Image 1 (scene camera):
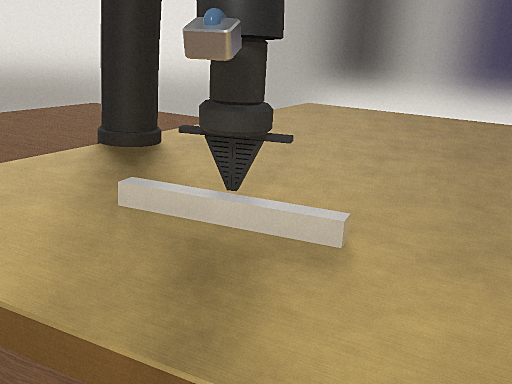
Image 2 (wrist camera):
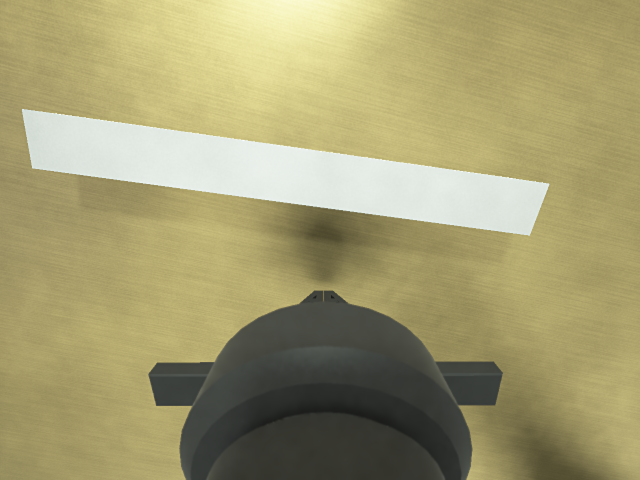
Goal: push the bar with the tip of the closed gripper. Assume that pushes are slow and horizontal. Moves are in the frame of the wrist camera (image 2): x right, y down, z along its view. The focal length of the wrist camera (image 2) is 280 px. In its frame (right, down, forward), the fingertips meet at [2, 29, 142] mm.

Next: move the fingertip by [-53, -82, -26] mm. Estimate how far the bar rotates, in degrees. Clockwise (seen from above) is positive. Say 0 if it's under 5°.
16

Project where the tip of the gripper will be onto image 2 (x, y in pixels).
[197, 112]

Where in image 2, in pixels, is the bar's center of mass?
[293, 173]

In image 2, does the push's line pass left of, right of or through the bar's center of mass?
Left of it

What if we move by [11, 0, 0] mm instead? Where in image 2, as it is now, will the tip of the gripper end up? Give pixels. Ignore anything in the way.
[345, 298]
